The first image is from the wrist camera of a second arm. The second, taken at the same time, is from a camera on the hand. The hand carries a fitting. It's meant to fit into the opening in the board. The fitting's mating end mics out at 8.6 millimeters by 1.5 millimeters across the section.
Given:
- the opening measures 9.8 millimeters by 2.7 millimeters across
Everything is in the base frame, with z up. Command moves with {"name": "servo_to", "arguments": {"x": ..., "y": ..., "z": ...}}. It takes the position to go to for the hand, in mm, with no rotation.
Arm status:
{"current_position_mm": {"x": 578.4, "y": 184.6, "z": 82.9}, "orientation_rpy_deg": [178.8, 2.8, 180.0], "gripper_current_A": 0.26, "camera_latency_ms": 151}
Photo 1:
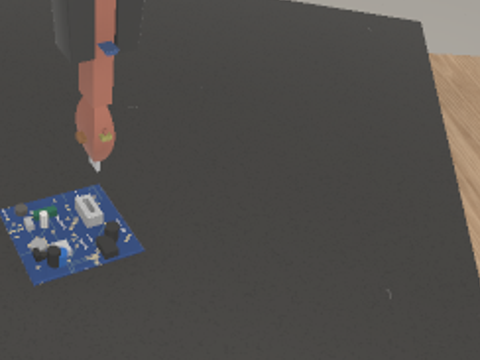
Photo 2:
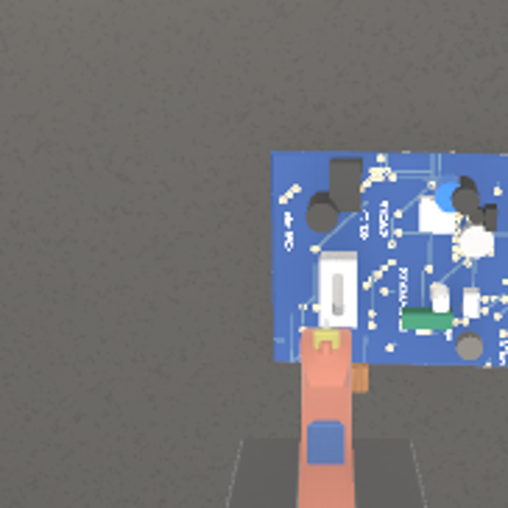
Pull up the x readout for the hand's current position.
578.4
